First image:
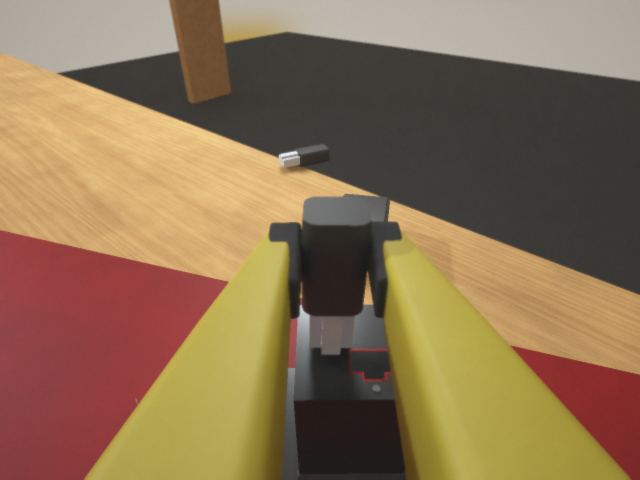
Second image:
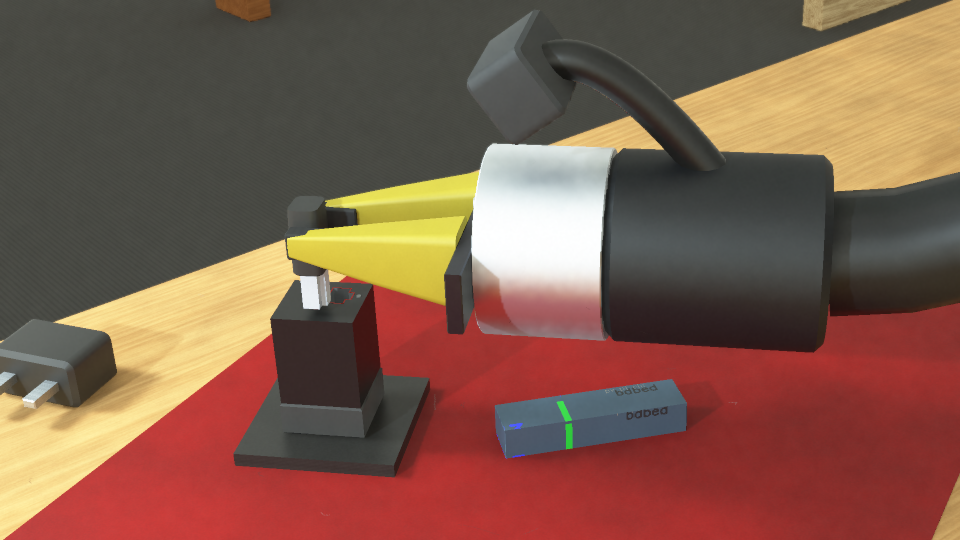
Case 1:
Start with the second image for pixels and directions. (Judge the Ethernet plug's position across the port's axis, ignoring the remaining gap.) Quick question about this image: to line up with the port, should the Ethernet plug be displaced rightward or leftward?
It should be displaced rightward.
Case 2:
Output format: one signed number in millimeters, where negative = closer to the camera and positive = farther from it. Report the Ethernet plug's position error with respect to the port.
-9
